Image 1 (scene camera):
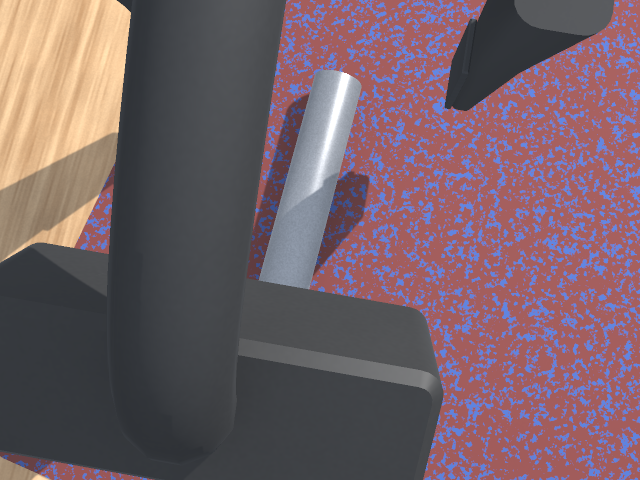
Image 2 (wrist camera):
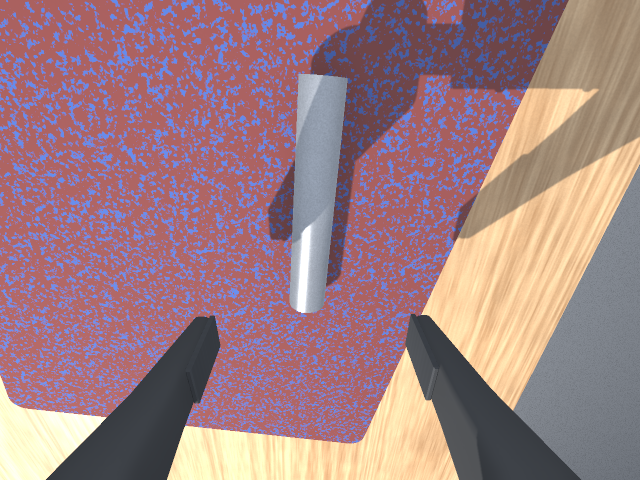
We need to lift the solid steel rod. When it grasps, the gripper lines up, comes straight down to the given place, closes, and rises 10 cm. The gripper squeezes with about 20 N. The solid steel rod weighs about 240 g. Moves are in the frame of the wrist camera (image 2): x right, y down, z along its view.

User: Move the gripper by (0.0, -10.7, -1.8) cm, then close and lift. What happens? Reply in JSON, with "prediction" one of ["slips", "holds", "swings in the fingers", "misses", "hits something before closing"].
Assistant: {"prediction": "holds"}
